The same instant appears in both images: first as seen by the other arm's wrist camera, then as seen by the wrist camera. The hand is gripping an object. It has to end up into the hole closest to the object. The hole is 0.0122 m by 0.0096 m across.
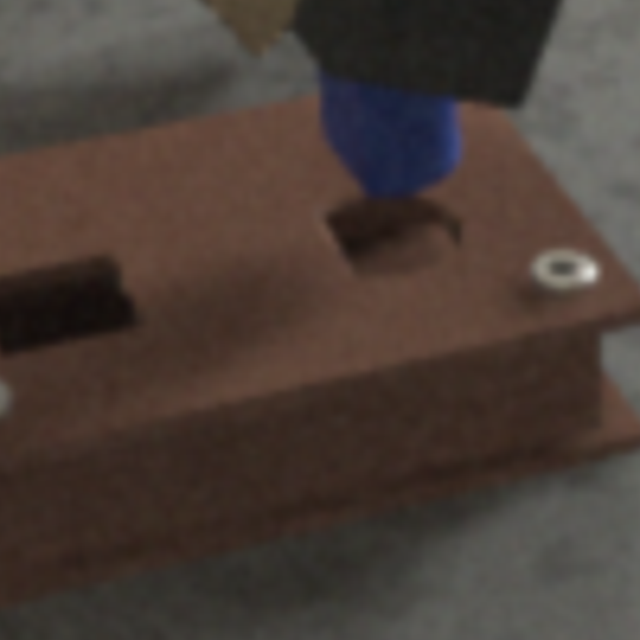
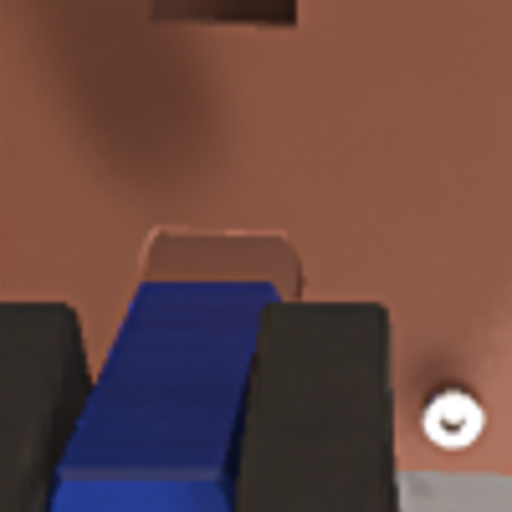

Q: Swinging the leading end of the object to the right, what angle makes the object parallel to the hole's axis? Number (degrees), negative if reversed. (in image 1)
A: 0.0

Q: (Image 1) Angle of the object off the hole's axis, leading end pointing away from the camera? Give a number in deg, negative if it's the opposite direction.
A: 0.0

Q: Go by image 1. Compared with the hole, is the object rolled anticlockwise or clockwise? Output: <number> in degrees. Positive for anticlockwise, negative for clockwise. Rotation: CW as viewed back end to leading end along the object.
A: 2.8
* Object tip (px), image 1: [384, 163]
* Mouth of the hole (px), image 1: [379, 234]
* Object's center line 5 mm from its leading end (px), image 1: [381, 106]
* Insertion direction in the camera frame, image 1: [0.03, 0.74, 0.67]
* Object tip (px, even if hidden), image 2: [209, 320]
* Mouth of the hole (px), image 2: [220, 278]
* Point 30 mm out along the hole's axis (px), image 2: [154, 472]
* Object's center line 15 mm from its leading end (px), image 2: [177, 415]
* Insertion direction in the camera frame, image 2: [0.00, -0.28, 0.96]
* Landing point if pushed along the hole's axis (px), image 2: [220, 286]
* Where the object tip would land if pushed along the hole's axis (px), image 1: [388, 232]
